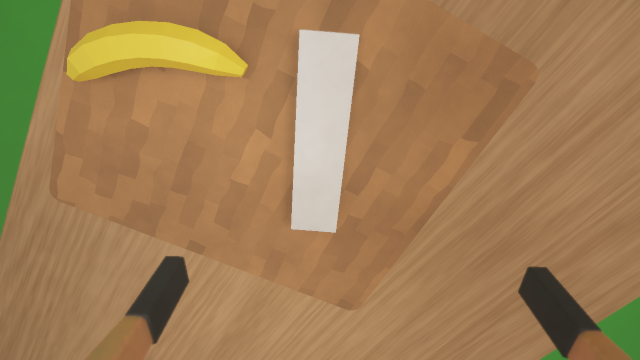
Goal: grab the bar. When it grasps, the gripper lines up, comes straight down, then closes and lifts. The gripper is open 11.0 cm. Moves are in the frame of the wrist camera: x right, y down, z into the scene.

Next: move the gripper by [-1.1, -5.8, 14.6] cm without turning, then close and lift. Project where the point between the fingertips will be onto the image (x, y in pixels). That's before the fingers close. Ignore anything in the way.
[319, 145]

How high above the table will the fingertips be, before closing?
0.7 cm

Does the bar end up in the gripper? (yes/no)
yes
